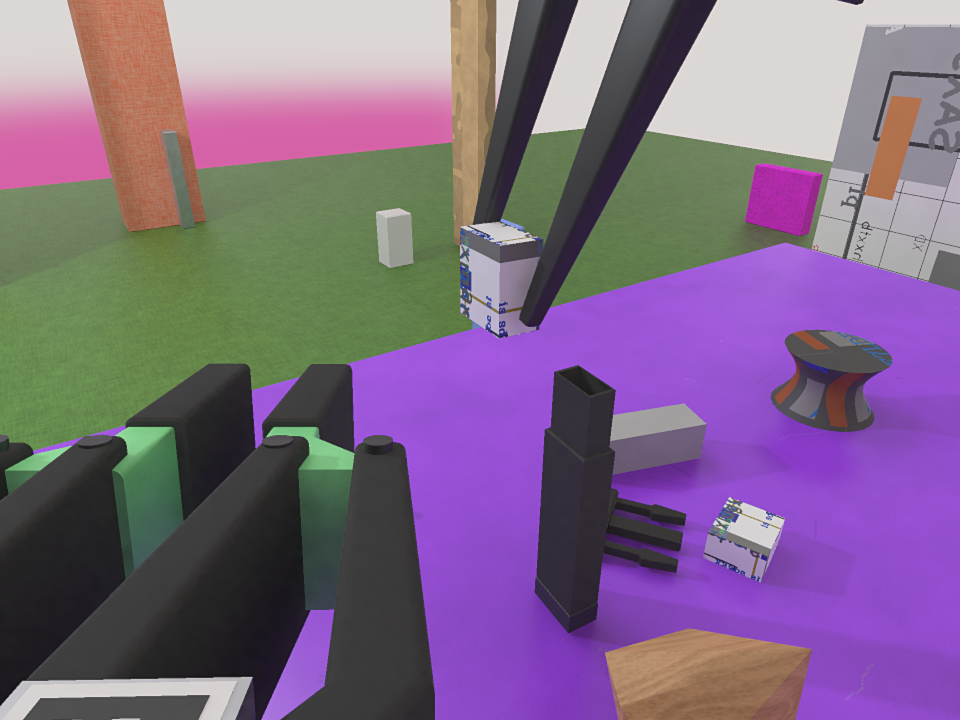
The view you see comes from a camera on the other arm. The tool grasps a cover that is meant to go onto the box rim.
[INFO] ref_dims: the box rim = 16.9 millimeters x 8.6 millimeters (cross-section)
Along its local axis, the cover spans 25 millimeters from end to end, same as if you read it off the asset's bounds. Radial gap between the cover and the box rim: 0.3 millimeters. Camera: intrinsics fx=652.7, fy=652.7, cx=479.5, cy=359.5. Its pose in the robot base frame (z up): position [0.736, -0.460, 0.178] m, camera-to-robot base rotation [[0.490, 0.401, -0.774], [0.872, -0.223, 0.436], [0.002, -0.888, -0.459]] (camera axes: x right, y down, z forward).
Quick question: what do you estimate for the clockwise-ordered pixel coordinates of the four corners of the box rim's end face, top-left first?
[554, 371], [578, 364], [615, 390], [590, 397]
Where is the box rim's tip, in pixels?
[584, 380]
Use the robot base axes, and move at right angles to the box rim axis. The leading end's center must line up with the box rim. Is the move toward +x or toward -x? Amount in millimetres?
15 mm +x
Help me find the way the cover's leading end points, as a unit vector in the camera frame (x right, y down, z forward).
[0.00, 0.90, 0.43]
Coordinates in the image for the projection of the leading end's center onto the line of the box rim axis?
[588, 327]
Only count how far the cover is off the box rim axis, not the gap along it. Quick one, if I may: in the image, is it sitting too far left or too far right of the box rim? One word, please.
left
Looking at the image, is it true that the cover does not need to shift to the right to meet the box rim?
No
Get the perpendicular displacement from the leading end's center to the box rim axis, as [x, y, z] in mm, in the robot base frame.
[14.8, 19.2, 0.0]
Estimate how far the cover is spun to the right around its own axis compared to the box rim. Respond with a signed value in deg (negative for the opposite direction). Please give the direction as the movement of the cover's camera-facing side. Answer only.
0
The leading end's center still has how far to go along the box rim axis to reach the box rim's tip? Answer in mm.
16 mm
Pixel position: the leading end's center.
[498, 321]
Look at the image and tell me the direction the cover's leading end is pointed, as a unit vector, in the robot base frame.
[0.03, -0.02, -1.00]
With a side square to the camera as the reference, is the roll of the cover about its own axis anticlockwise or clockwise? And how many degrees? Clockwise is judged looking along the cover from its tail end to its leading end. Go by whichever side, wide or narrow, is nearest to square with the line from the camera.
31° anticlockwise
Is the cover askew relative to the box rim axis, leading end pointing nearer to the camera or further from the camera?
nearer
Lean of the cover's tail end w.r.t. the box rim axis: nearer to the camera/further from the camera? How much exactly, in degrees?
2° further
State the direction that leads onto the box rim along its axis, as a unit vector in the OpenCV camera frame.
[0.00, 0.89, 0.46]
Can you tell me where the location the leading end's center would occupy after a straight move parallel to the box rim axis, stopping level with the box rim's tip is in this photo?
[498, 374]
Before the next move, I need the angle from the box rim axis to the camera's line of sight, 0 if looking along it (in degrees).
61
